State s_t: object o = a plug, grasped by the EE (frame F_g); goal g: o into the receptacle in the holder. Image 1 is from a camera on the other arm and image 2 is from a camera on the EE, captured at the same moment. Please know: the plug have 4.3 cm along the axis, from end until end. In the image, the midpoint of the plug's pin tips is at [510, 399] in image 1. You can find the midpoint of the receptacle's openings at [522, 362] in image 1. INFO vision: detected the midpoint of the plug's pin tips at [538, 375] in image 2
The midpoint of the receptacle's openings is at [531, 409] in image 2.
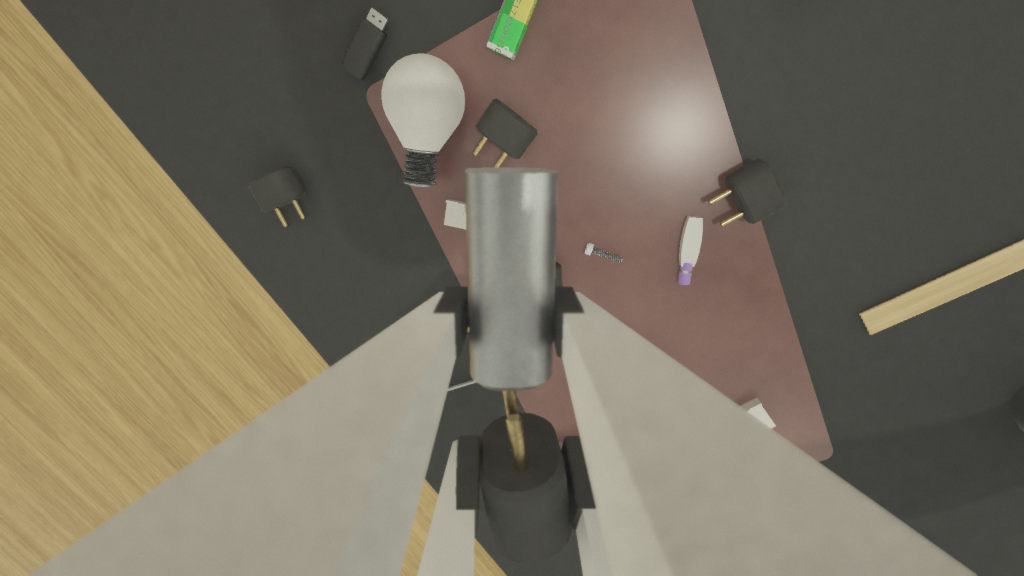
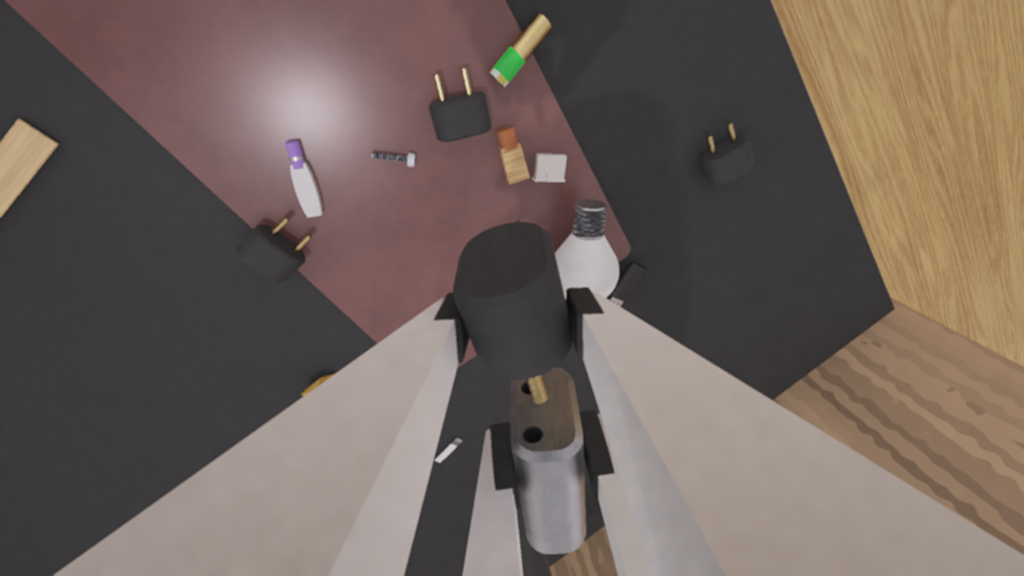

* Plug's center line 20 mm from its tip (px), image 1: [519, 454]
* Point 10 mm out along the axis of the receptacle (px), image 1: [522, 393]
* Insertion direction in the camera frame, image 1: [0.00, -0.96, -0.29]
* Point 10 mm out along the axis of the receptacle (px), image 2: [528, 387]
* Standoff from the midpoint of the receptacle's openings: 1.29 cm
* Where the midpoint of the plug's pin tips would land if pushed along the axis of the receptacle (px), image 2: [541, 404]
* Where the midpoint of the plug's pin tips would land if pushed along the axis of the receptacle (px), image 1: [510, 360]

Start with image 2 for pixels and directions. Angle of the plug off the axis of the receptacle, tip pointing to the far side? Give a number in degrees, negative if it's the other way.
-1

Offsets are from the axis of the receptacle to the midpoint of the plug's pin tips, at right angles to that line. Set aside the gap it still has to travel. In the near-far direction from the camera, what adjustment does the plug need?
Move it nearer the camera.

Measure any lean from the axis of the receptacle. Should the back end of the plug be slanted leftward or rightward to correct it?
It should be slanted rightward.

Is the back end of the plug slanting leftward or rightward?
It slants leftward.
